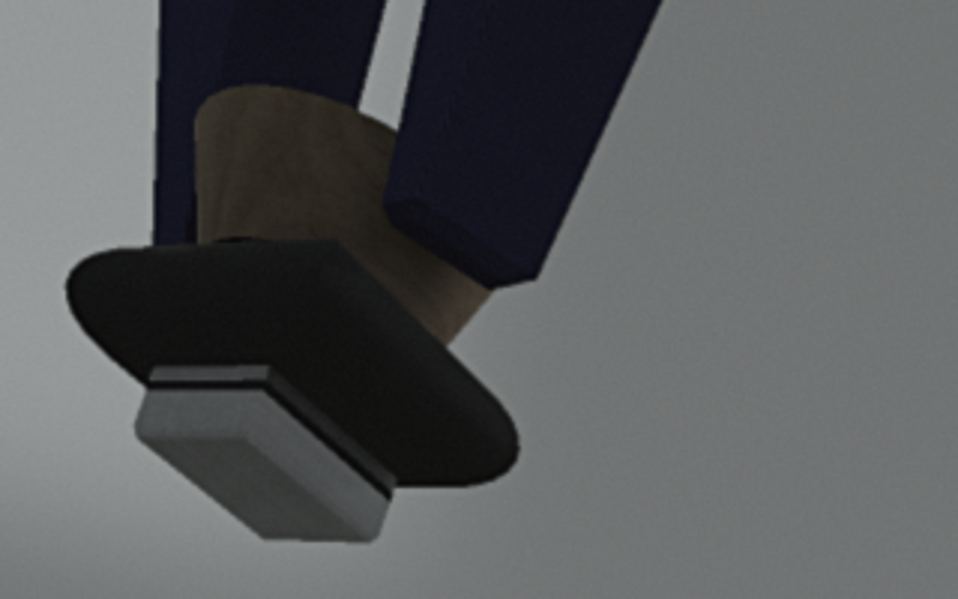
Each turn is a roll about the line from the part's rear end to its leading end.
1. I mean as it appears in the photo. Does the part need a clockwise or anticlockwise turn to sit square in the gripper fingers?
anticlockwise
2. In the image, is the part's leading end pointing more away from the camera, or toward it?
toward
